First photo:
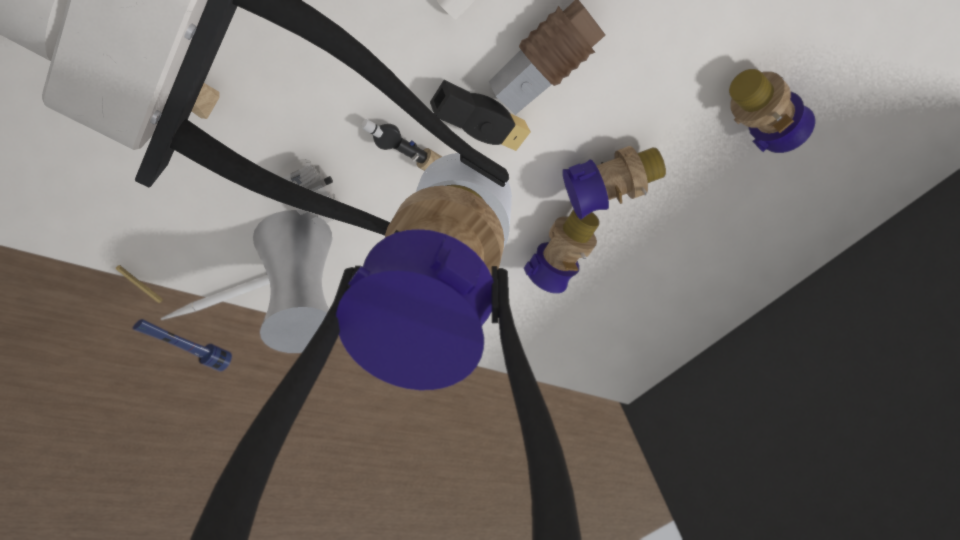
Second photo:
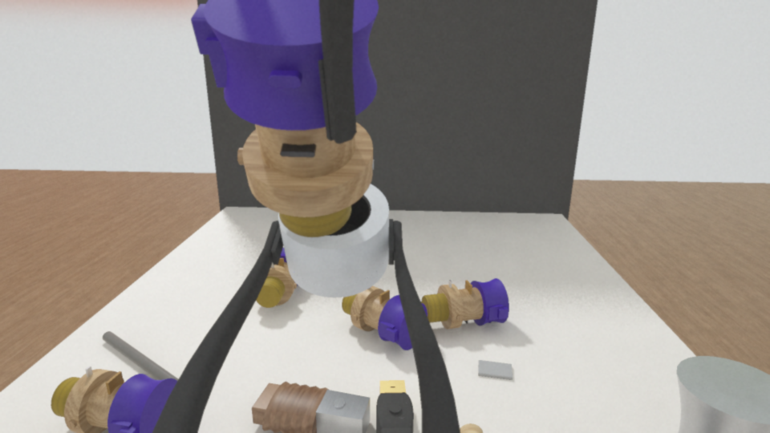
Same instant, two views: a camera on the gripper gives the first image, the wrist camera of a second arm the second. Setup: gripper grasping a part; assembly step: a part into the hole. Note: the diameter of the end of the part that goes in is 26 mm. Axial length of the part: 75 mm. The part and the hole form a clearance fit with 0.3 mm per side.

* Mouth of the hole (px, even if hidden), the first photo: (457, 227)
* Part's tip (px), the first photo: (457, 213)
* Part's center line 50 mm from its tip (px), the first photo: (428, 285)
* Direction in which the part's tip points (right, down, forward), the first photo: [0.15, -0.54, 0.83]
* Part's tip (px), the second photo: (315, 212)
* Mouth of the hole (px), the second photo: (333, 209)
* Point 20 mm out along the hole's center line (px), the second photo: (329, 166)
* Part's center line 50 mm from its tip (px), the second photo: (302, 91)
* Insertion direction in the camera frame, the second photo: [0.00, 0.74, 0.67]
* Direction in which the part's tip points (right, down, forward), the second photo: [-0.03, 0.69, 0.72]
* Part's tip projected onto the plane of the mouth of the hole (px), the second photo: (316, 217)
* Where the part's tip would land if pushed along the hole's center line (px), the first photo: (458, 210)

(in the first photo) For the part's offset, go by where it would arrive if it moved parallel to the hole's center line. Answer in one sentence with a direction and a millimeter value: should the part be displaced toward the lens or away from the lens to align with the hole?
It should be displaced 7.3 mm away from the lens.

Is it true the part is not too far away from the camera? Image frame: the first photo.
Yes

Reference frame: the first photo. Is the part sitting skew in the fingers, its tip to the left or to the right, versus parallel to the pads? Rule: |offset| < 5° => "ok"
Right

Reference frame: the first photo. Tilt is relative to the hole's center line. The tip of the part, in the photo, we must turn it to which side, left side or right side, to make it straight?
left

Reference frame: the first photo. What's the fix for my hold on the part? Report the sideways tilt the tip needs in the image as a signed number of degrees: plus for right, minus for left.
-4°
